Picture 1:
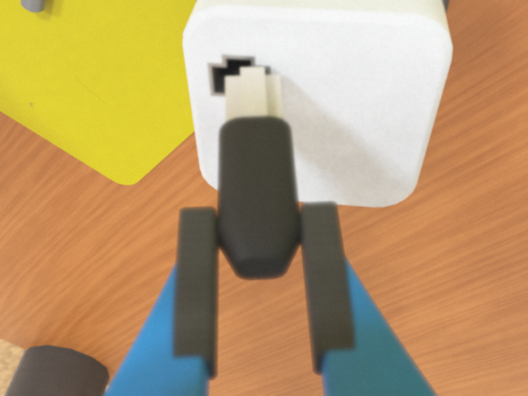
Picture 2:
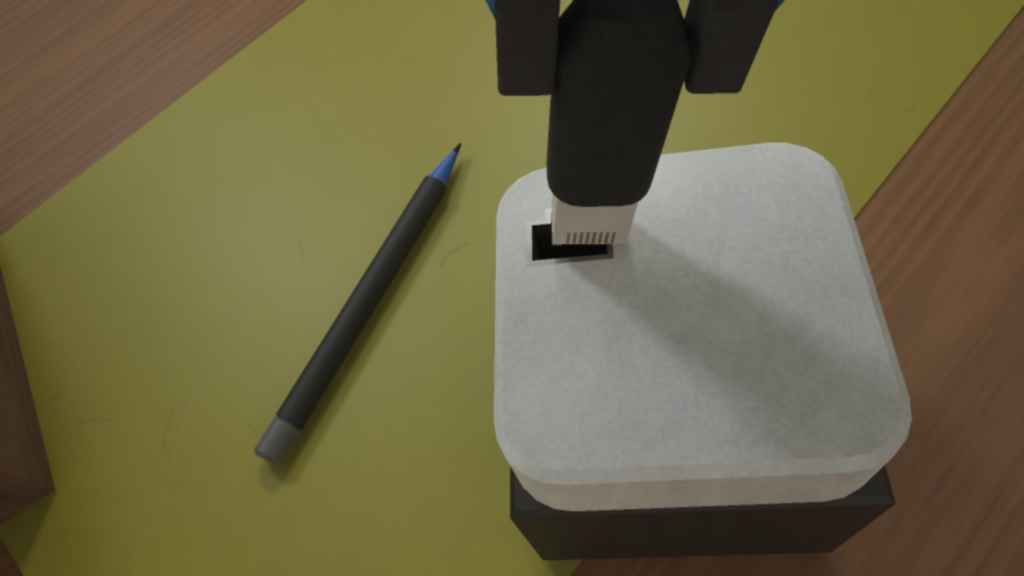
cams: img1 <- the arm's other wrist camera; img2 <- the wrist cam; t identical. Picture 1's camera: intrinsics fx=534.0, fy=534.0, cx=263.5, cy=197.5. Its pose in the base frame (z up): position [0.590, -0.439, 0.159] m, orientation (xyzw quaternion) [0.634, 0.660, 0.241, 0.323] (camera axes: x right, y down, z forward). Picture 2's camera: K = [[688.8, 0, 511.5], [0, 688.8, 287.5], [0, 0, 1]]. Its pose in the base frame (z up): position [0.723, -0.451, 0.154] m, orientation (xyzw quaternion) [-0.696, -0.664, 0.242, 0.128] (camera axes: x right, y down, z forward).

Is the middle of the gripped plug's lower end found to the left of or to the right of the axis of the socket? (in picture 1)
right

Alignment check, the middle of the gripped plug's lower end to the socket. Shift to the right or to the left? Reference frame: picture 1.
left

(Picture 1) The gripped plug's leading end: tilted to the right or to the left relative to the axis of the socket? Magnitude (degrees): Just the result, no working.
10 degrees left

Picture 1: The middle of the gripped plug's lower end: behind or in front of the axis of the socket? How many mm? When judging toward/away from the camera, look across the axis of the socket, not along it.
1 mm in front

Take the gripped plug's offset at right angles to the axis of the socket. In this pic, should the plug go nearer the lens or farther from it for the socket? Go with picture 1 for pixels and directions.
Farther

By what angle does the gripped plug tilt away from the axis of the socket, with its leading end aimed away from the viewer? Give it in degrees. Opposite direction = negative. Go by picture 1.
-3

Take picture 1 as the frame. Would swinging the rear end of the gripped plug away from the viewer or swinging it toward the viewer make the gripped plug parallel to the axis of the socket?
toward
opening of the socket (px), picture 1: (239, 81)
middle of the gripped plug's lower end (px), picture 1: (253, 86)
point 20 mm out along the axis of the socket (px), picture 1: (224, 140)
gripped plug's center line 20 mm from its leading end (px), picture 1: (256, 154)
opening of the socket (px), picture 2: (568, 239)
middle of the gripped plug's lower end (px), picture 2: (588, 226)
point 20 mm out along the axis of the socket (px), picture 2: (554, 158)
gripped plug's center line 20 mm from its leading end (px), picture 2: (602, 150)
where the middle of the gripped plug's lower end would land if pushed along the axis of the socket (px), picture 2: (589, 235)
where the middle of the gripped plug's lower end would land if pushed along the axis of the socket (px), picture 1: (254, 80)

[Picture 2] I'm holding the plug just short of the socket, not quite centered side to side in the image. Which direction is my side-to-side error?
Rightward.

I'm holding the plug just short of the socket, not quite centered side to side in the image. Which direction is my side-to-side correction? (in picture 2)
Leftward.

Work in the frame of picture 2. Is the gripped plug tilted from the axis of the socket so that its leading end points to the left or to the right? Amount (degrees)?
9 degrees left

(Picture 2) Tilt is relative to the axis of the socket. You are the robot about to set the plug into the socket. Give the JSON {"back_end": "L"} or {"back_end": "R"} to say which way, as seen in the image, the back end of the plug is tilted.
{"back_end": "R"}
